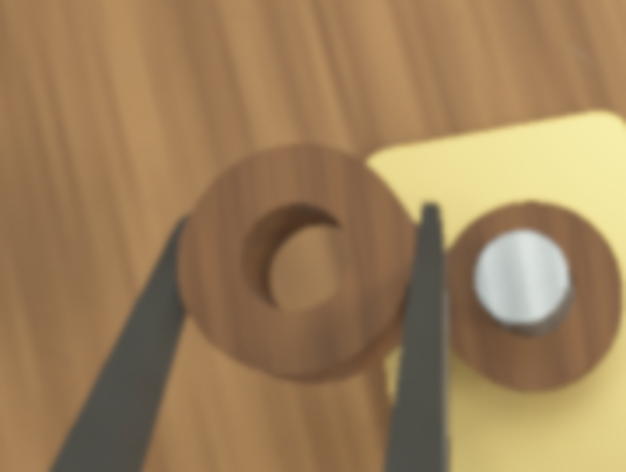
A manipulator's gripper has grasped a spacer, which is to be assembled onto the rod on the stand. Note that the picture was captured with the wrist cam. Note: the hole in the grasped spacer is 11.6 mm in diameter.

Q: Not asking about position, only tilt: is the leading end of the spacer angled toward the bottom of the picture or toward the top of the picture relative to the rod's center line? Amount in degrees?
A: down, 1°
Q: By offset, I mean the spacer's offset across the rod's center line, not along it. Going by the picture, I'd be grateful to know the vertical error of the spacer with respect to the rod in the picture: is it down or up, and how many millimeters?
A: Down, 0.8 mm
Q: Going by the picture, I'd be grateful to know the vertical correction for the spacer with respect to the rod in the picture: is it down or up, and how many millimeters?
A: Up, 0.8 mm
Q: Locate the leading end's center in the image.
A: [321, 275]
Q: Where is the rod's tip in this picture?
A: [521, 276]
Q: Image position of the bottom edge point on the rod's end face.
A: [520, 322]
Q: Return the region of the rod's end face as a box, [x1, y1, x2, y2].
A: [476, 232, 566, 322]
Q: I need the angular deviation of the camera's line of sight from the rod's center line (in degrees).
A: 8°
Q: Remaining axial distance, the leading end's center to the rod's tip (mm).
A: Unclear when looking along the axis: probably 0 to 13 mm. A side view would settle it.
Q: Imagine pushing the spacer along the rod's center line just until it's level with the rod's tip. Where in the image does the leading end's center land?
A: [333, 283]
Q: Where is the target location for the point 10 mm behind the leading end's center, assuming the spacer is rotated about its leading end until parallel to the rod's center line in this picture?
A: [302, 263]
